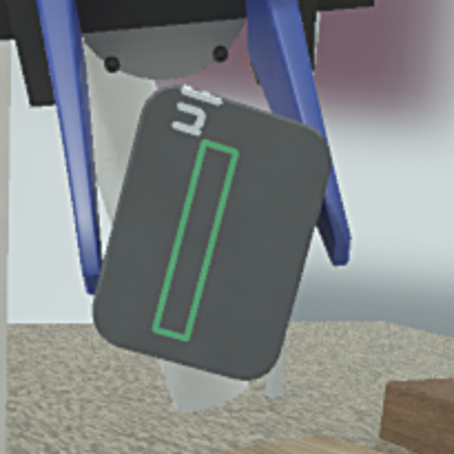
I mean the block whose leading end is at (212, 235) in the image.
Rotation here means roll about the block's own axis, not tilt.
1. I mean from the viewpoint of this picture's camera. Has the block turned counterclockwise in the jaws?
No
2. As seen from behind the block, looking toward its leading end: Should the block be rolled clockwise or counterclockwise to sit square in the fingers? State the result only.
Clockwise
